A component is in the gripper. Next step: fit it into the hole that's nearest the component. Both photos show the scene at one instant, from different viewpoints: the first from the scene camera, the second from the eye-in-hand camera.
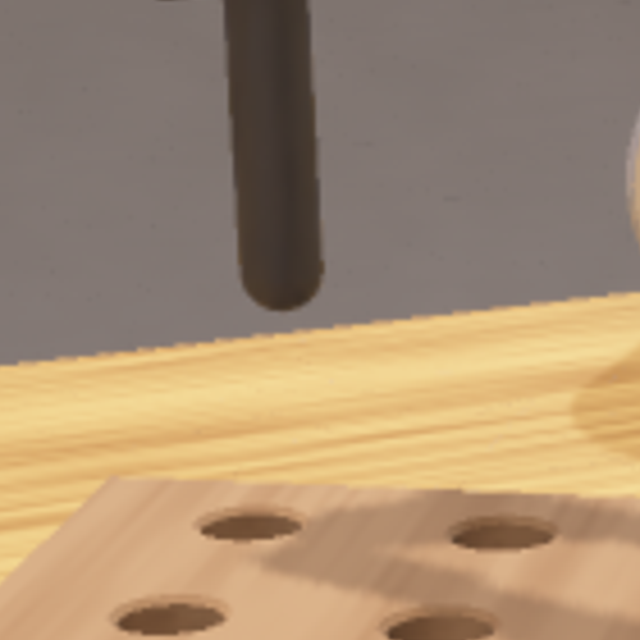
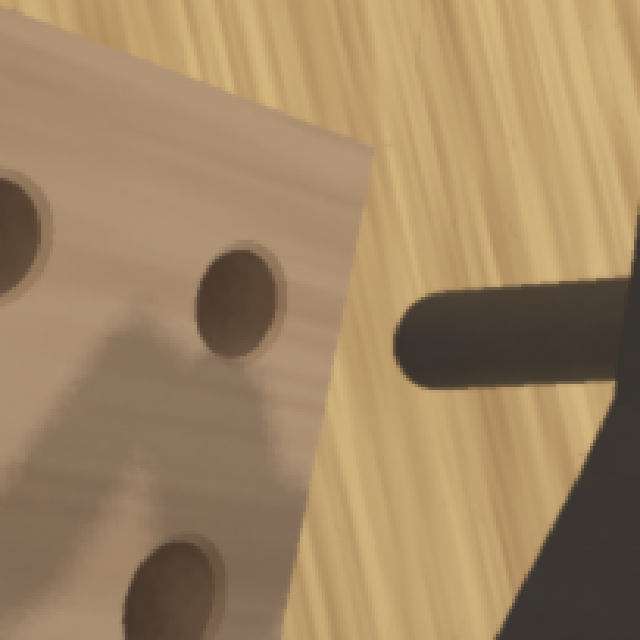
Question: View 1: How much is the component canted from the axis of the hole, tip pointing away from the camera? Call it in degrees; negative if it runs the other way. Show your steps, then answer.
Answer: Tip at (284, 310)
20 mm back along its center line: (272, 113)
If it were straight, that would be at (274, 115)
The difference has a component of 2.4 px further from the camera
At about 2.16 px/mm, that's 2.4 / 2.16 = 1.1 mm
Its rear end leans asin(1.1 / 20) = 3° that way, so its tip points nearer to the camera
Answer: -3
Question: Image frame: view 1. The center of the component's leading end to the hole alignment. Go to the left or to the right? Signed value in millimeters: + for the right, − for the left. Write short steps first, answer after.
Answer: Tip at (284, 310), hole at (251, 522)
Gap along the axis ≈ 22.9 mm
Pushed straight in, it lands at (294, 526)
Its miss has a component of 42.6 px to the right
Scale that way ≈ 10.02 px/mm
Offset = 42.6 / 10.02 = 4.3 mm
Answer: -4.3
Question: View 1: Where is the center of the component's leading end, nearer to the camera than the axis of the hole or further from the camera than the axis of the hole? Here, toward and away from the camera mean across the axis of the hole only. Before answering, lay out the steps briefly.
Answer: View 1: tip at (284, 310), hole at (251, 522)
View 2: tip at (405, 343), hole at (242, 302)
Let g be the gap along the axis, d the offset away from view 1's camera, and s the offset to the right in view 1
s ≈ 4.2 mm
In view 1 it looks 21.2 mm out along the axis: 0.95 g + 0.31 d = 21.2
In view 2 it looks 14.0 mm out along the axis: 0.67 g + 0.74 d + 0.03 s = 14.0
Solving: g = 23.0 mm, d = -2.1 mm
Answer: nearer
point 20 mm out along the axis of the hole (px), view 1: (241, 334)
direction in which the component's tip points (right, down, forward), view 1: [0.00, 0.97, 0.26]
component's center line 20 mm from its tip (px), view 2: (590, 330)
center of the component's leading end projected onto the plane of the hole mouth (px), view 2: (225, 351)
